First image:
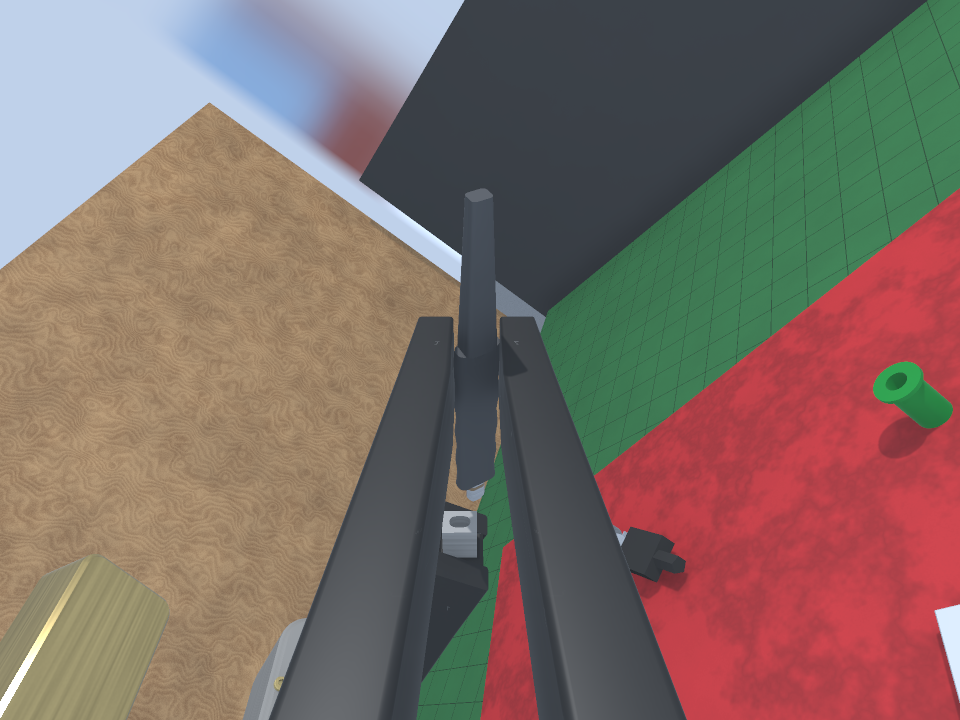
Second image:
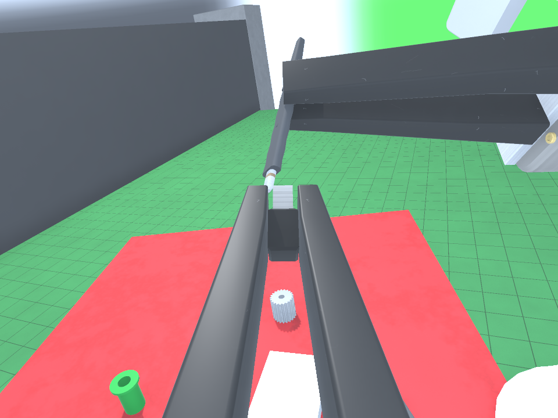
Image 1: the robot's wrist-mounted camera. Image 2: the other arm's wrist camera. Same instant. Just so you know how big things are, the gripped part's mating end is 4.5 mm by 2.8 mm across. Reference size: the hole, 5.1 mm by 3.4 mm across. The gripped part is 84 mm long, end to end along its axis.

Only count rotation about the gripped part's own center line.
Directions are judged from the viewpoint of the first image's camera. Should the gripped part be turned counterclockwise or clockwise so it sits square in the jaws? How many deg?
30° clockwise
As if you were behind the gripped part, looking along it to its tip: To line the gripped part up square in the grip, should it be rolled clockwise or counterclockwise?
clockwise
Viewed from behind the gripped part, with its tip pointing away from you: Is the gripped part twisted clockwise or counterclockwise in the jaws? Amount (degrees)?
30° counterclockwise
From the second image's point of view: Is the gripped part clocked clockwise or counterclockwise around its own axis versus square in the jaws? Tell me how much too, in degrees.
30° clockwise
